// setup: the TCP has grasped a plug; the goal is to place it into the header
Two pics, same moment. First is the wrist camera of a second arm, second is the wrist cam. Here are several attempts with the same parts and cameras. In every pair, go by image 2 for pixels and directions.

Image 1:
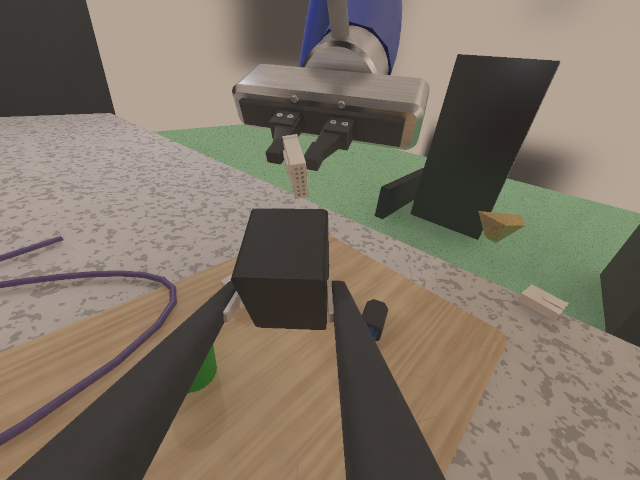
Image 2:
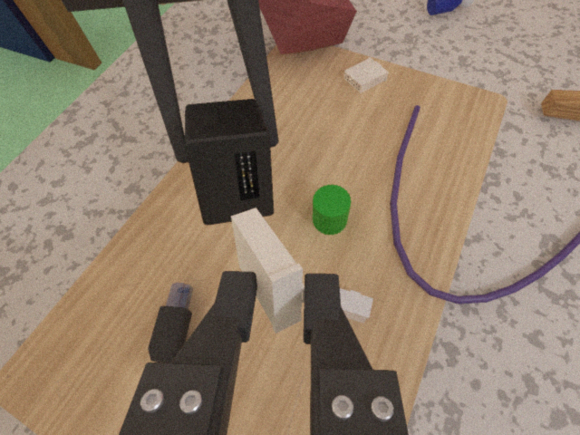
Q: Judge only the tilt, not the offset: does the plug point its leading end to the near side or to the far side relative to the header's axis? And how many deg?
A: Near side, 2.0 degrees
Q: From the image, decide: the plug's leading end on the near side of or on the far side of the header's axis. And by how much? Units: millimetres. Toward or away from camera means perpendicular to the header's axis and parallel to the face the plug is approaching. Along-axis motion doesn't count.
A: Near side, 2.0 mm
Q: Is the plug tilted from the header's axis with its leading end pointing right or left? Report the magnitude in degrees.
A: Left, 15.8 degrees
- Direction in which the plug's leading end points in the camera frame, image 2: [-0.49, -0.58, 0.65]

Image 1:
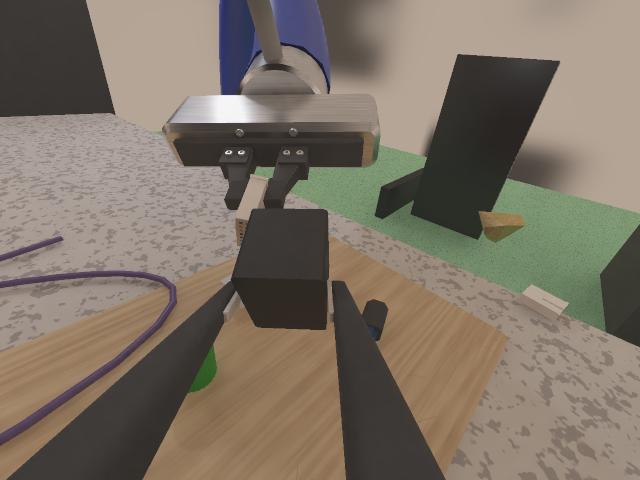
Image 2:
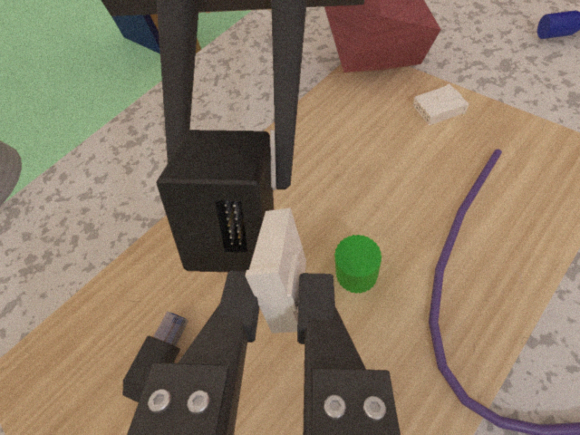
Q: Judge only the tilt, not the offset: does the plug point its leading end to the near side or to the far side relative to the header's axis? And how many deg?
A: Far side, 2.1 degrees
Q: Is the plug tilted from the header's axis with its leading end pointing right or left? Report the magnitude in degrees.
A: Right, 3.9 degrees
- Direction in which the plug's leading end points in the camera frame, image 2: [0.09, -0.60, 0.79]

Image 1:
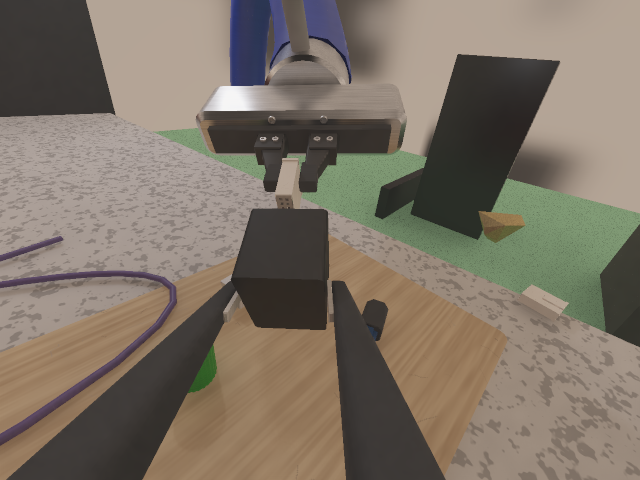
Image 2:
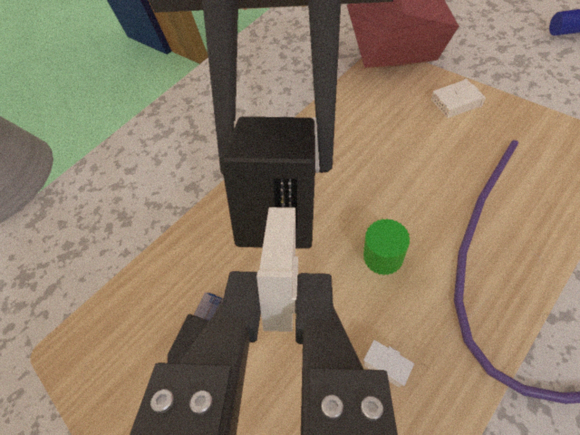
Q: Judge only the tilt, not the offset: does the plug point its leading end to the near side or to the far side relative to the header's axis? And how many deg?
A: 0.0 degrees
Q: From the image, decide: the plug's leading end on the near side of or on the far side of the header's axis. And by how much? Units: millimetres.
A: 0.0 mm
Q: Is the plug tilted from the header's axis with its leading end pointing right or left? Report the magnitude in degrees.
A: 0.0 degrees
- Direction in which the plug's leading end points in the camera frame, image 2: [0.03, -0.64, 0.77]

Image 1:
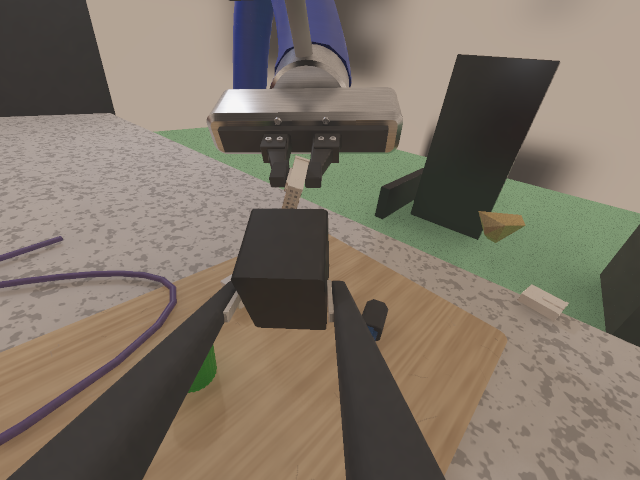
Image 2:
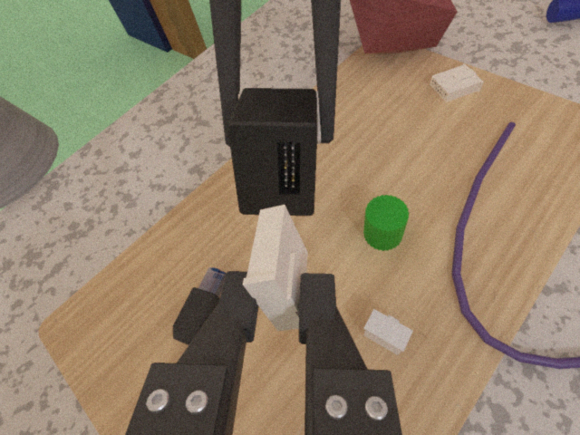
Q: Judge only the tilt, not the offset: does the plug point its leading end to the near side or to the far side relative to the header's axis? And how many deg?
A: Near side, 3.9 degrees
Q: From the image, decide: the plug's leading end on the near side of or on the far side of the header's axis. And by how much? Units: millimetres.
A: Far side, 6.2 mm
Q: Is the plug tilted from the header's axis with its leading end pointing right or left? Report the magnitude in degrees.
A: Right, 1.2 degrees
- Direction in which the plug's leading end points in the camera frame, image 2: [0.06, -0.69, 0.72]

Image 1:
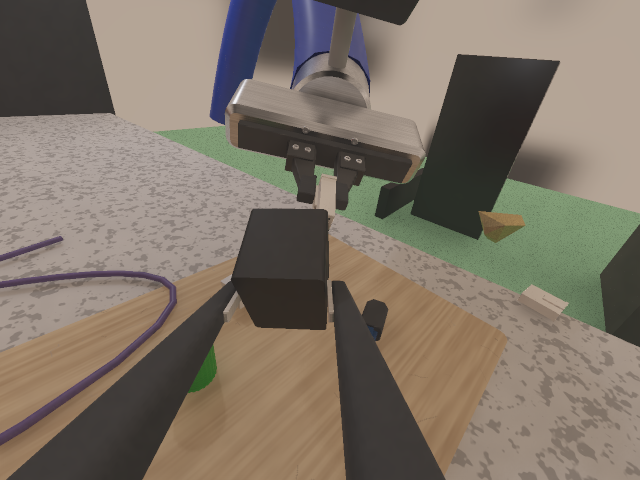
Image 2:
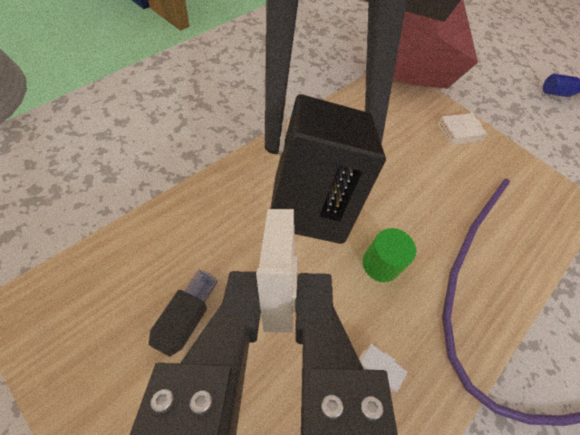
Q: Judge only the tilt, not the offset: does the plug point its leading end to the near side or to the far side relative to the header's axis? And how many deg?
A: Far side, 2.9 degrees
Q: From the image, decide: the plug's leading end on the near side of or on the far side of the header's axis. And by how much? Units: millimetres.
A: Far side, 6.1 mm
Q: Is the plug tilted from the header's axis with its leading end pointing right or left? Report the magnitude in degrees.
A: Left, 0.9 degrees
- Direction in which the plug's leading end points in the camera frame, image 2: [0.02, -0.60, 0.80]
